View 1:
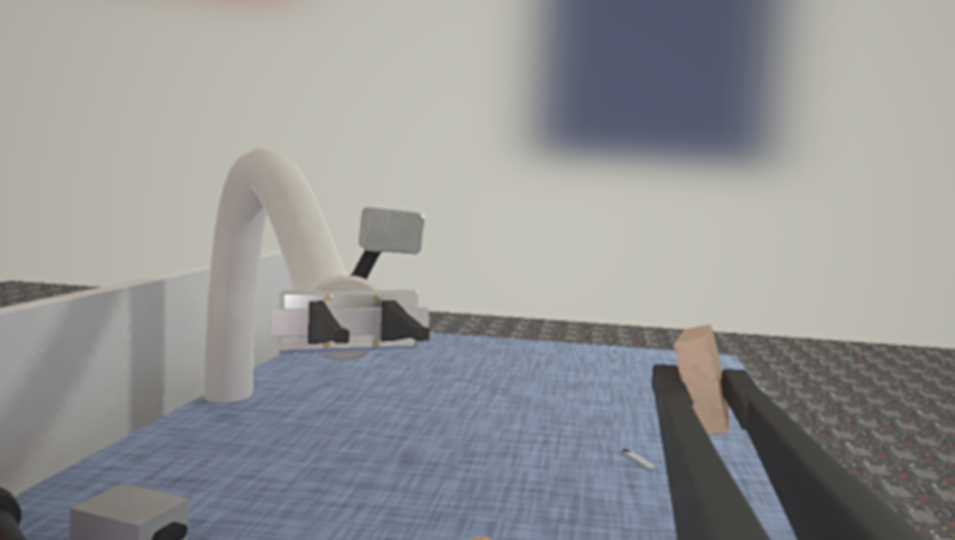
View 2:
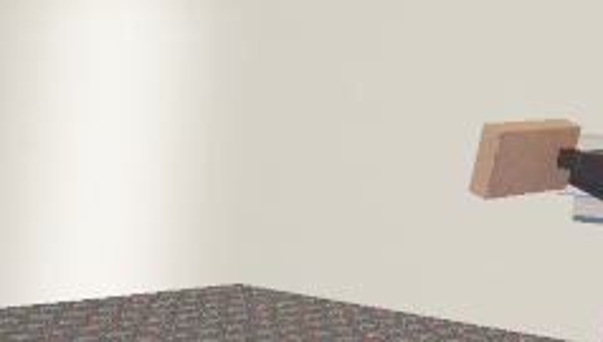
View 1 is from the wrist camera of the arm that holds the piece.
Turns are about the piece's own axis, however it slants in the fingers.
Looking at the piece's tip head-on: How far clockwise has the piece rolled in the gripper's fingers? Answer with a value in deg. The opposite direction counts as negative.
+16
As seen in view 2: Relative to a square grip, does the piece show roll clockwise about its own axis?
yes
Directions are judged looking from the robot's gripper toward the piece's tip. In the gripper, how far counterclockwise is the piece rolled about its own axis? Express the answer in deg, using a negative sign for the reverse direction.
+16
